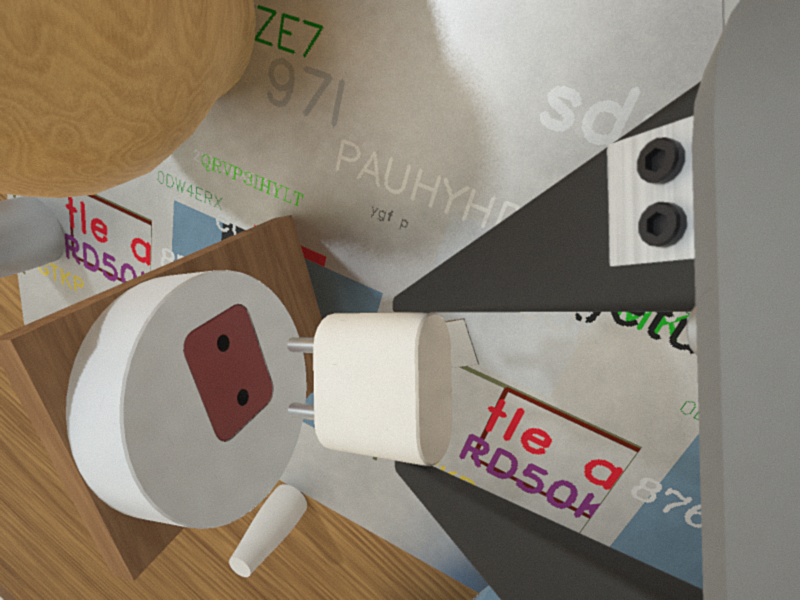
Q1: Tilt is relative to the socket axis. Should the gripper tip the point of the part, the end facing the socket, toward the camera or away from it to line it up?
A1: Toward the camera

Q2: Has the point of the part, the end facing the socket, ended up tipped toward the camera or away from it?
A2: Away from it

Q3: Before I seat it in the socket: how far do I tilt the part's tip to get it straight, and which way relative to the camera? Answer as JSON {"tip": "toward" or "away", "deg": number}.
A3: {"tip": "toward", "deg": 7}

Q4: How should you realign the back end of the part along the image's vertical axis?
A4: Tilt it up

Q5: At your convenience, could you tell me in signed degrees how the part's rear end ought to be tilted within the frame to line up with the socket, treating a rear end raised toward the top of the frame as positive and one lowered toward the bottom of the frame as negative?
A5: +3°

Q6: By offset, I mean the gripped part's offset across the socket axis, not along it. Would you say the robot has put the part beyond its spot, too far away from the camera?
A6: Yes

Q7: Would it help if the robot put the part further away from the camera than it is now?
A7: No

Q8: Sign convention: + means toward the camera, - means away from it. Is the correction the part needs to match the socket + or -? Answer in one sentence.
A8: The correction is +.

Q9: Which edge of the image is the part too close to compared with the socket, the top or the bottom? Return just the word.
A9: bottom

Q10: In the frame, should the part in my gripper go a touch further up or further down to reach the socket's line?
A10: up

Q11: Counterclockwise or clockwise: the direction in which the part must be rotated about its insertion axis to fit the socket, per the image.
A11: counterclockwise

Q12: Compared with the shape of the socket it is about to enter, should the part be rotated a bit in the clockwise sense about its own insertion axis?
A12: No
